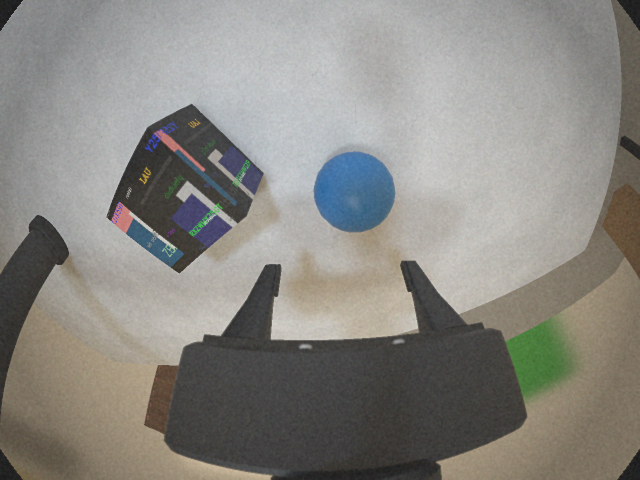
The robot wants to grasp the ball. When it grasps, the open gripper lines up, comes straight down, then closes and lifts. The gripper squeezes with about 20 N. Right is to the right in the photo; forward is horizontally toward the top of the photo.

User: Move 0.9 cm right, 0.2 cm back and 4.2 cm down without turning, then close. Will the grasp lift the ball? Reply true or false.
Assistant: false

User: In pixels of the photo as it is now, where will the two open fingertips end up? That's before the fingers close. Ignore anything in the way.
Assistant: [301, 221] and [397, 219]

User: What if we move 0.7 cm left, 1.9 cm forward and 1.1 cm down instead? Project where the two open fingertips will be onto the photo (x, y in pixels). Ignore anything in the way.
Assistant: [266, 225] and [391, 222]

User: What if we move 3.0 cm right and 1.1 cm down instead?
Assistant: [335, 251] and [439, 247]

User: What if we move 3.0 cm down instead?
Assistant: [286, 230] and [389, 228]

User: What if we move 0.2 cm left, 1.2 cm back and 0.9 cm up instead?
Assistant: [279, 293] and [396, 289]
